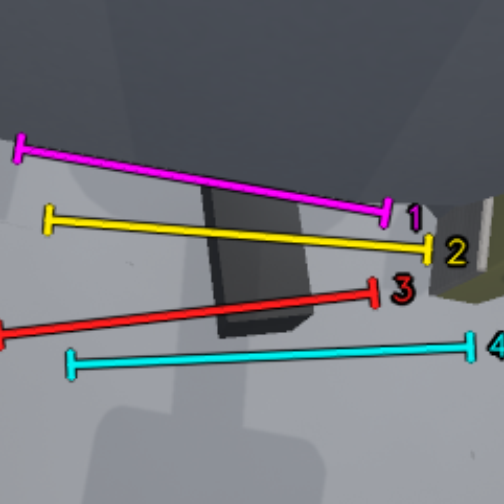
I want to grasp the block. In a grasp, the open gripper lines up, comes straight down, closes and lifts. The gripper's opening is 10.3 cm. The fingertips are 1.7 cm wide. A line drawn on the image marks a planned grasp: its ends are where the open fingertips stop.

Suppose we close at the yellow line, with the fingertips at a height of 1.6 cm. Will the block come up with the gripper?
Yes.
